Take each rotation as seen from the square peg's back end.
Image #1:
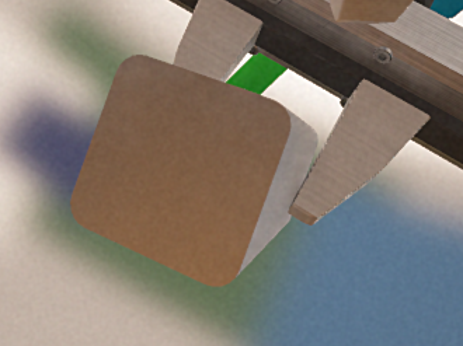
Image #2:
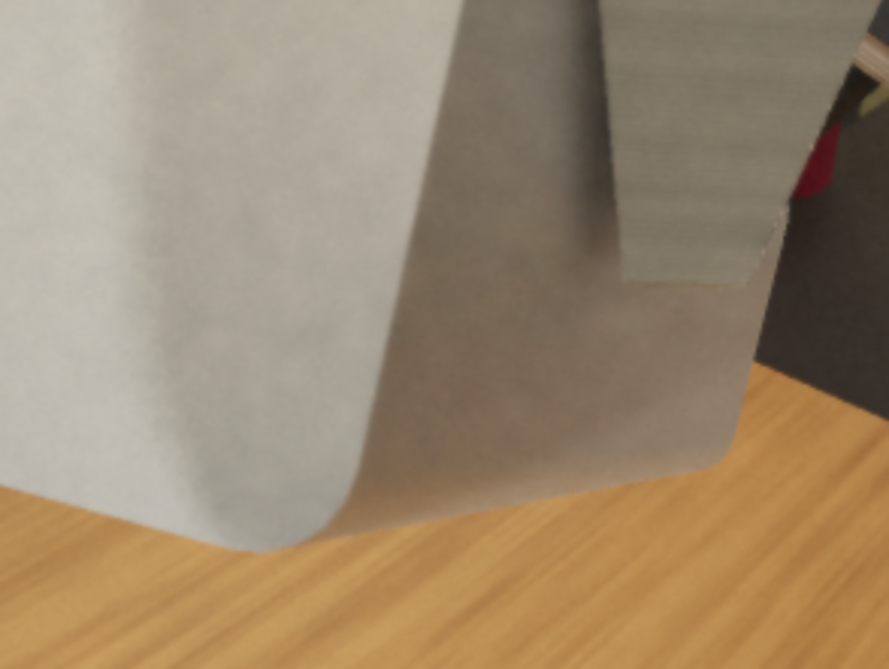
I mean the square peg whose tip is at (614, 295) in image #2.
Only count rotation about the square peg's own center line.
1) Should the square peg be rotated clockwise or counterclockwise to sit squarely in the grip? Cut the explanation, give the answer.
Counterclockwise
